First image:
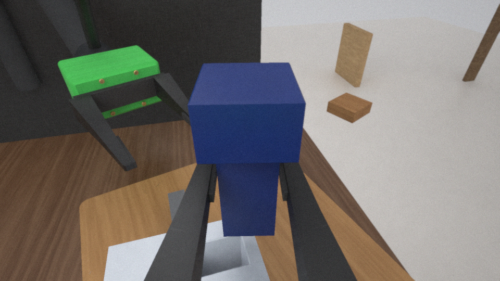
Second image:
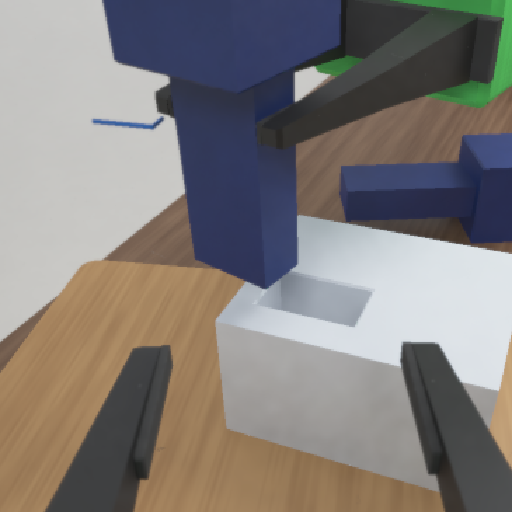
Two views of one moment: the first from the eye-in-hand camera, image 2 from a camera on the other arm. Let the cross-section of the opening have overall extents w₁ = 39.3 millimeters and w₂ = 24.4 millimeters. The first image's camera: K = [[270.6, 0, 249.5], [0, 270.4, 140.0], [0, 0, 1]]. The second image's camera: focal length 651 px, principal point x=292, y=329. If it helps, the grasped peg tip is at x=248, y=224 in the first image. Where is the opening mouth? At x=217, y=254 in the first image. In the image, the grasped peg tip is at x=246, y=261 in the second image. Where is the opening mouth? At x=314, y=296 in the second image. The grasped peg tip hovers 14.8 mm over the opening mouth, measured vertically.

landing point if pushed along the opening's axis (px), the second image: x=248, y=293
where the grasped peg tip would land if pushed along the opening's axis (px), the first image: x=249, y=236
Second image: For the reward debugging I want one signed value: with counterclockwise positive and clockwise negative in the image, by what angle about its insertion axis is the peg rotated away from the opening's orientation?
-15°
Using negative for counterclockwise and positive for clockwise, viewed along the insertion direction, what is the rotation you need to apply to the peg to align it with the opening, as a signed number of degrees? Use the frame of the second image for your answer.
-15°
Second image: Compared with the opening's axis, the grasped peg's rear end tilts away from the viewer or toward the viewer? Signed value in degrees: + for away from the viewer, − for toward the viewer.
-1
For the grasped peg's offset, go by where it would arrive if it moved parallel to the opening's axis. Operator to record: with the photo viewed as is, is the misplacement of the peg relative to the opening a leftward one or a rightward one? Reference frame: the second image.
Leftward
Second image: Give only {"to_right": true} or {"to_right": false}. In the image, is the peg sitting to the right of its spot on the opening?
{"to_right": false}
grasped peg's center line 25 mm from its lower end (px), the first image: x=248, y=199
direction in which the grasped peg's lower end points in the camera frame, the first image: [0.01, 0.82, 0.57]
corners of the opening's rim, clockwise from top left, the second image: x=280, y=270, x=372, y=289, x=354, y=325, x=255, y=303
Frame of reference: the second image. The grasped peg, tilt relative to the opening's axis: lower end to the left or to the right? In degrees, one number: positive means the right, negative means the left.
1
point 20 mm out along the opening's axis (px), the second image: x=315, y=252
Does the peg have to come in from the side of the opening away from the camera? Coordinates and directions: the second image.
Yes
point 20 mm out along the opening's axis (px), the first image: x=215, y=237
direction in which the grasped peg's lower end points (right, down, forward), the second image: [0.02, 0.77, 0.64]
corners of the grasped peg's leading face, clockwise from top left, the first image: x=225, y=213, x=272, y=212, x=274, y=235, x=223, y=236
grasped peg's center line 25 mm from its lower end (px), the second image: x=241, y=202
